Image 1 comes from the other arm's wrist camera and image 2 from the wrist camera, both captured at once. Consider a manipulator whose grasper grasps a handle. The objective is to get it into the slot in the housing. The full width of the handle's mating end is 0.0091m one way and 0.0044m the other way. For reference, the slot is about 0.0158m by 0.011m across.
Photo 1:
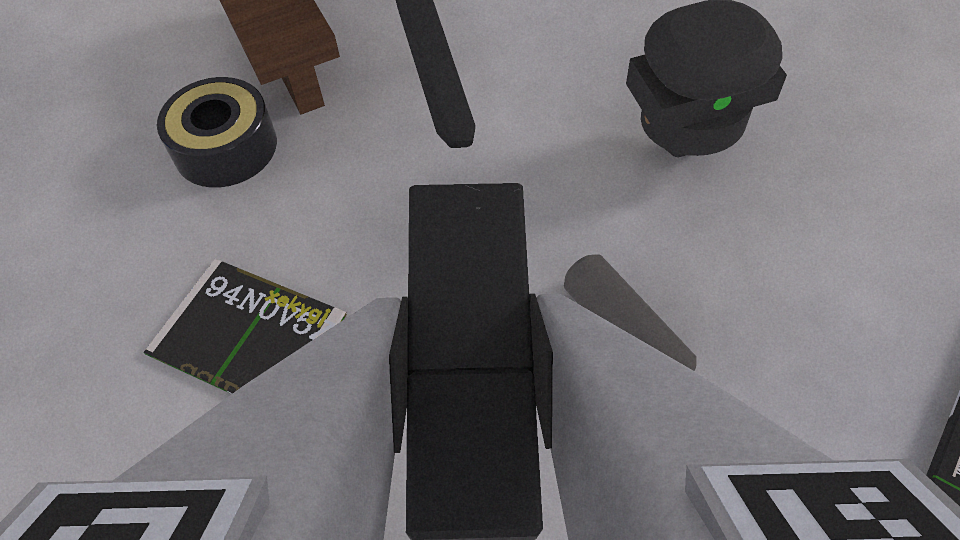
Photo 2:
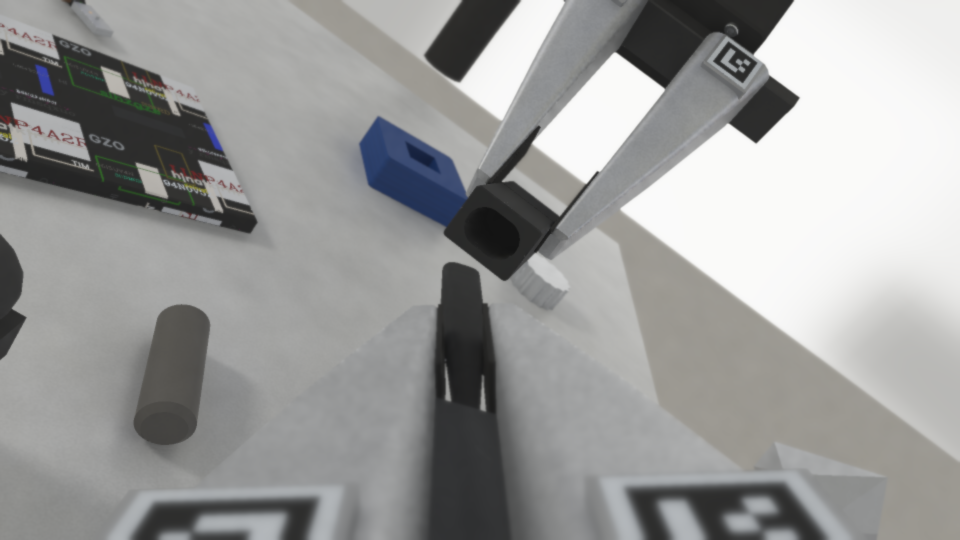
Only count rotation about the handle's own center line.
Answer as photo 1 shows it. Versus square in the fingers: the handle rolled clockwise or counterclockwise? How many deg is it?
counterclockwise, 19°
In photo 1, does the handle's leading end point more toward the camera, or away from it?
toward
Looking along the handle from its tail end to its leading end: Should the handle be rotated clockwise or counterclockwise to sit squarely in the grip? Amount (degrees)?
counterclockwise, 19°
